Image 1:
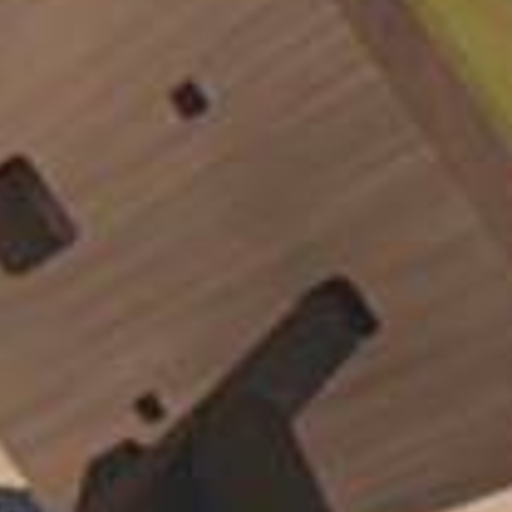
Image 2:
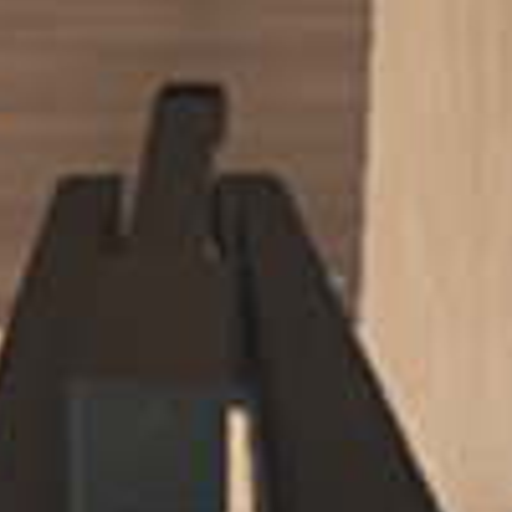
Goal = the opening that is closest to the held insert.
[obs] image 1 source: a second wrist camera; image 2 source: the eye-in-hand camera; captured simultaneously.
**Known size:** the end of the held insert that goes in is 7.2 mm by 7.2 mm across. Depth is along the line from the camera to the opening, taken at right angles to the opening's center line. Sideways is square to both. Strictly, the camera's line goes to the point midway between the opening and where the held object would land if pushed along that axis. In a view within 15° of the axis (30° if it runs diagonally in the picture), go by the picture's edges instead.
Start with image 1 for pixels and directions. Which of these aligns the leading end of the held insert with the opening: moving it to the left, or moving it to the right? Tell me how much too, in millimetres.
Right, 0.4 mm

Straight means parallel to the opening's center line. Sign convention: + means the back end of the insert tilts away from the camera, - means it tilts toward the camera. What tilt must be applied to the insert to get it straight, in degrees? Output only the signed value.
-4.3

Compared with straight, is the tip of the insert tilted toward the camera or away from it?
The tip is tilted 4.3° toward the camera.

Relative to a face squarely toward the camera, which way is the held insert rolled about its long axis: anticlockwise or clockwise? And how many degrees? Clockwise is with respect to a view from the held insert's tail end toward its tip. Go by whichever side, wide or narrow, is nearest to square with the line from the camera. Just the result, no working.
Clockwise, 17.4 deg

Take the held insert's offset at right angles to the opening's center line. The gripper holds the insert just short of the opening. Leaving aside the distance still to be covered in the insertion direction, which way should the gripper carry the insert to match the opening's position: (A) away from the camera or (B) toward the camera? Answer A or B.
B

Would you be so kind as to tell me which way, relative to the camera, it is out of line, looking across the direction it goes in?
Away from the camera
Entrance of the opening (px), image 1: (336, 314)
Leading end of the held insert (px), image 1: (320, 332)
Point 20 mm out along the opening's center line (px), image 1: (281, 398)
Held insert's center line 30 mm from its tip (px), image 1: (192, 468)
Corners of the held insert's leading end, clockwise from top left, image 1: (279, 317), (326, 293), (362, 348), (313, 369)
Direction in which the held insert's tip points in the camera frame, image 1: [0.53, -0.32, 0.78]
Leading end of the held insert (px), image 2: (182, 127)
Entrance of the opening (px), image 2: (191, 116)
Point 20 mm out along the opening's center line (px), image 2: (208, 185)
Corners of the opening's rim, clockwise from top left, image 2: (156, 83), (227, 82), (226, 149), (156, 149)
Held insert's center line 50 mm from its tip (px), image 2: (162, 330)
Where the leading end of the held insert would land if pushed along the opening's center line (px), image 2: (180, 117)
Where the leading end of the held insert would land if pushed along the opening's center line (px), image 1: (328, 320)
